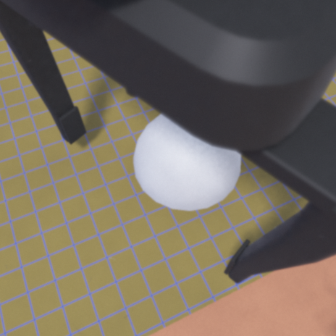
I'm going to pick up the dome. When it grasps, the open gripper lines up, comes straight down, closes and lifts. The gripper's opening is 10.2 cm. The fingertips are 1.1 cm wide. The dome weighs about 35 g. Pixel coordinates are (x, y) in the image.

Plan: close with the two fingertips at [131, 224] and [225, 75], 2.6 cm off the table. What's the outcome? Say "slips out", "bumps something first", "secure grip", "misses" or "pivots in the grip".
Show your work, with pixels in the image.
Way in: clear.
The fingers overlap it by 0.4 cm from their tips.
They meet a corner or a slope.
That's too steep for friction to hold.
Answer: slips out
